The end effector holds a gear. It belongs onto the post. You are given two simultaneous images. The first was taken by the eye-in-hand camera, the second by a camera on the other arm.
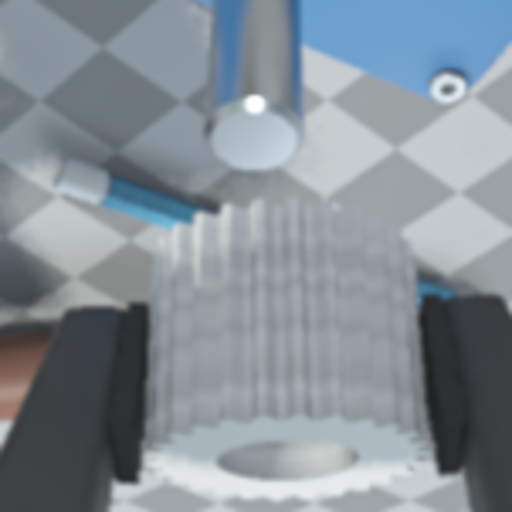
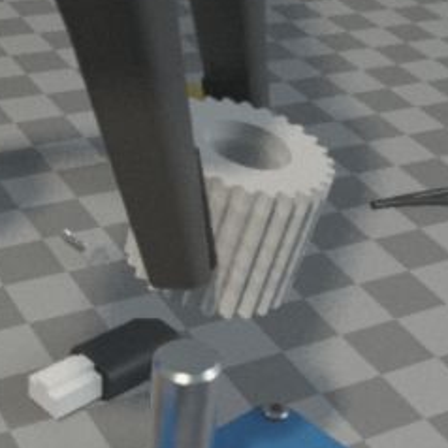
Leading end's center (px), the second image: (208, 263)
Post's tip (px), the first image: (254, 141)
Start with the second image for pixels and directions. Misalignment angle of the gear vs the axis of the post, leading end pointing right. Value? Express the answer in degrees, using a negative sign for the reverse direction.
-11
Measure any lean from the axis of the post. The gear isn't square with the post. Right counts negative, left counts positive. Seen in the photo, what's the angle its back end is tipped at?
-11°
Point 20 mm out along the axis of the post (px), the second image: (195, 261)
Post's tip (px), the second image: (187, 356)
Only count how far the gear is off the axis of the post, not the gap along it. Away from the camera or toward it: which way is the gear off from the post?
away
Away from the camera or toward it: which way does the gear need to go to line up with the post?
toward
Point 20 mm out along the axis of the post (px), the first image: (251, 269)
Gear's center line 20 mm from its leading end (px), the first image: (287, 430)
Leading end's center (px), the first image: (283, 262)
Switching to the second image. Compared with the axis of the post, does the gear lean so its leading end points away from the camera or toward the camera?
Away
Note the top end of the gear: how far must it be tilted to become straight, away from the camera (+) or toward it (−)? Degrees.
2°
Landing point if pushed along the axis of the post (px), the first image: (282, 148)
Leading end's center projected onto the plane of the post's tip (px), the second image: (201, 347)
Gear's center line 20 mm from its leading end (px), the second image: (241, 163)
